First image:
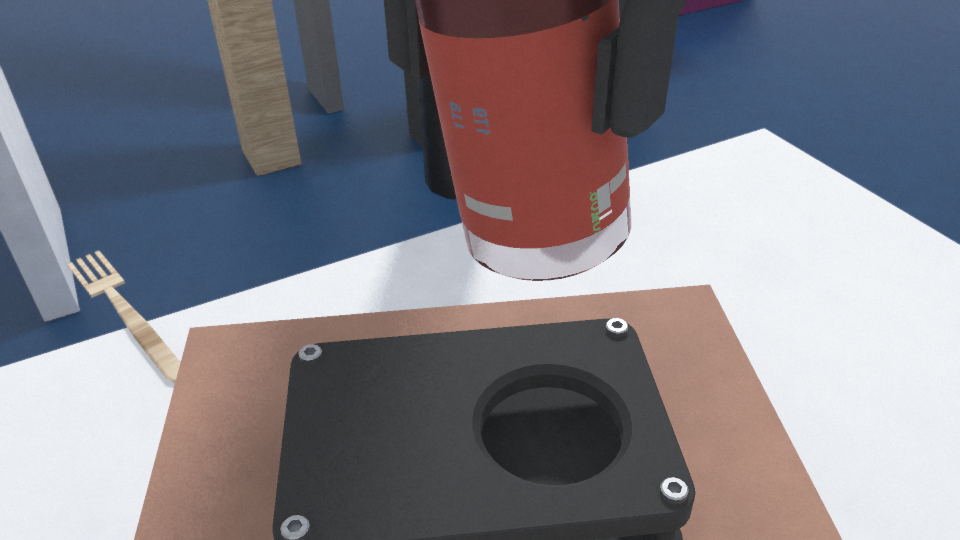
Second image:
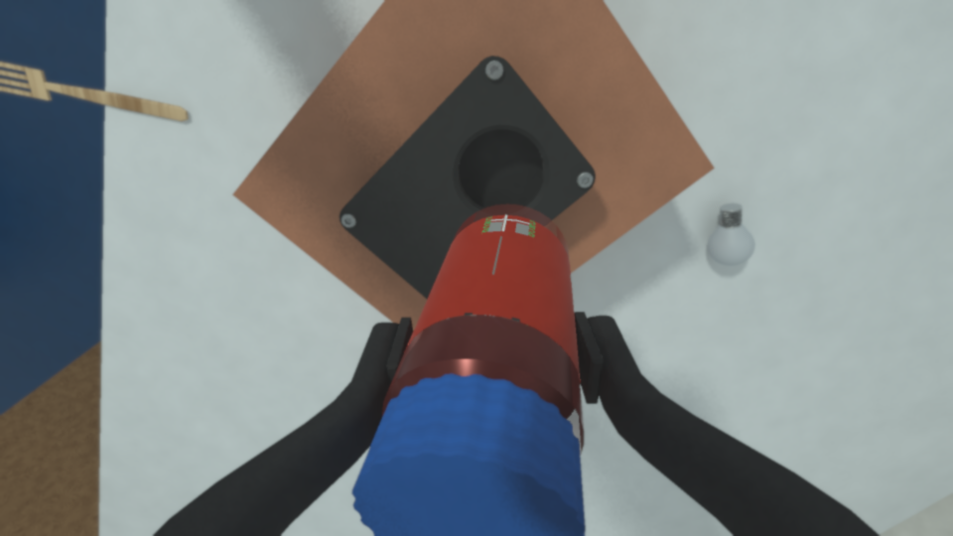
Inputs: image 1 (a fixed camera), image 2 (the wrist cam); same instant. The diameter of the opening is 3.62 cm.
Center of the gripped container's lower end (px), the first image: (548, 235)
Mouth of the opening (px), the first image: (551, 420)
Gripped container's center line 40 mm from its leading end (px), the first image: (522, 44)
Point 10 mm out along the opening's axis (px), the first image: (553, 393)
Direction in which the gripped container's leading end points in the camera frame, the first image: [0.16, 0.79, 0.59]
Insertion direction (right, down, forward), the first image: [0.02, 0.78, 0.62]
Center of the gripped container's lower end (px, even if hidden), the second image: (509, 255)
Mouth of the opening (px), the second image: (501, 175)
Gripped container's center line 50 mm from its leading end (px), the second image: (486, 394)
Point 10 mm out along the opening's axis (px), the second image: (502, 182)
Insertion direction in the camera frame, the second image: [0.02, -0.47, 0.88]
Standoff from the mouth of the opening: 61.7 mm
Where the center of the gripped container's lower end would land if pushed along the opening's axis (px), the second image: (502, 189)
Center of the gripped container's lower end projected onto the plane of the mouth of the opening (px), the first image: (540, 437)
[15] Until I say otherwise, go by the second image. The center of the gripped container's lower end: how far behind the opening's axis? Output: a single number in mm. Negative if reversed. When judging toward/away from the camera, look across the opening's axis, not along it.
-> 6.1
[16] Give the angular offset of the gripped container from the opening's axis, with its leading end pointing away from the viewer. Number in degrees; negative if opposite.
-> -2.6
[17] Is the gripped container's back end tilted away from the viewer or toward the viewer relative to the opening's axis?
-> Away
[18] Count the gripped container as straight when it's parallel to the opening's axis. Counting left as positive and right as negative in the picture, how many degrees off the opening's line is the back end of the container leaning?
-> 8.0°
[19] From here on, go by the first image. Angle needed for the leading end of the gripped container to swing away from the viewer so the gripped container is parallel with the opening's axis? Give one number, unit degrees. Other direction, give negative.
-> 0.8
